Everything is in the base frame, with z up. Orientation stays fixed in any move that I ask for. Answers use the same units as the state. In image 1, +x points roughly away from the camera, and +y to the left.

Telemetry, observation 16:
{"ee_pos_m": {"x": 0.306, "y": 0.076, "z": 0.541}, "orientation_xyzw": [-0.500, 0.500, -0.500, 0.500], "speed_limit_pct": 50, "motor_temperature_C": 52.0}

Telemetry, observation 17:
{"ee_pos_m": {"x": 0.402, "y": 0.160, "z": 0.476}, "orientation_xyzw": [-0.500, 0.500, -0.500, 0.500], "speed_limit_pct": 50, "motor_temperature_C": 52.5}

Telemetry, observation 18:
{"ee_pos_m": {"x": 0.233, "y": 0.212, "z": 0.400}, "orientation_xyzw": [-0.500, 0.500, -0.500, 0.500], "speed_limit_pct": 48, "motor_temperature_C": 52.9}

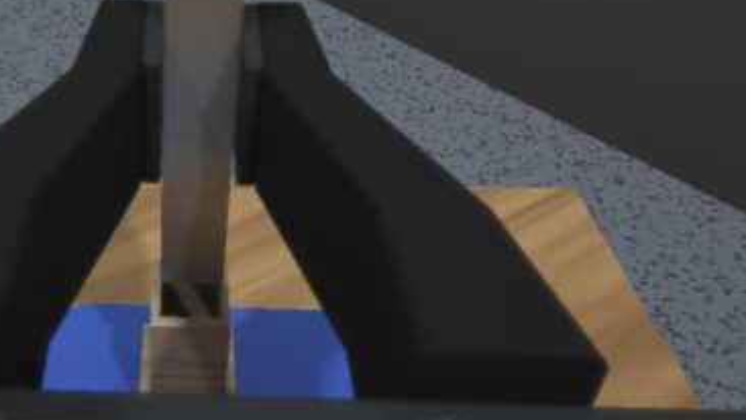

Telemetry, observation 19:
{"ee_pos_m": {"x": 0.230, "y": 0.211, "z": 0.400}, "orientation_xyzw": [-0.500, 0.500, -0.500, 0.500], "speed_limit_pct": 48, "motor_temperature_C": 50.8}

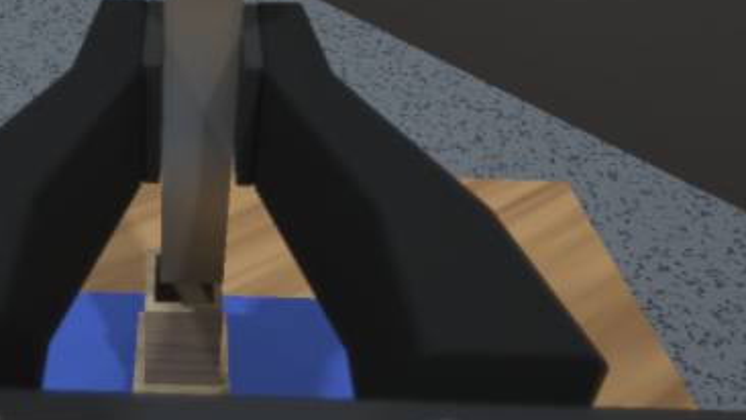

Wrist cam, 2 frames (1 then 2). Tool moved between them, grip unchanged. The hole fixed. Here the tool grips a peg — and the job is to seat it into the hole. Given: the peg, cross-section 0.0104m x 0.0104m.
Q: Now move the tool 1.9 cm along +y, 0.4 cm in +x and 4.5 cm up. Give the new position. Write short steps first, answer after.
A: Now at {"x": 0.230, "y": 0.211, "z": 0.400}
Move by {"x": 0.004, "y": 0.019, "z": 0.045}
x: 0.230 + 0.004 = 0.234
y: 0.211 + 0.019 = 0.230
z: 0.400 + 0.045 = 0.445
Final answer: {"x": 0.234, "y": 0.230, "z": 0.445}
